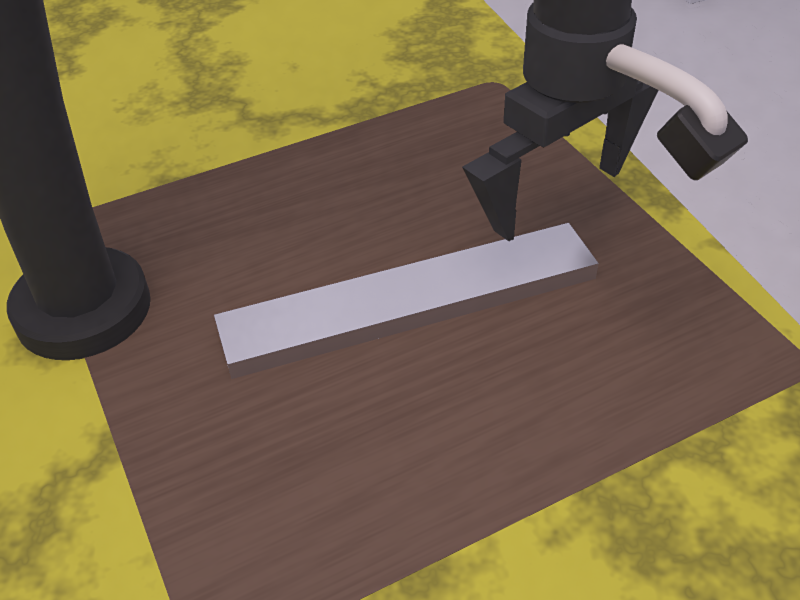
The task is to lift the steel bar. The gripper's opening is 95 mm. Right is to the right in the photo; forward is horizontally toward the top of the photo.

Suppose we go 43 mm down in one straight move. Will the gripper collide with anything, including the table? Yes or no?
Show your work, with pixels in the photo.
Path of the gripper's tip: [558, 202] to [552, 250]
Height above the table: 51 mm to 8 mm
After 37 mm, a finger hits the steel bar at [509, 281].
Answer: Yes
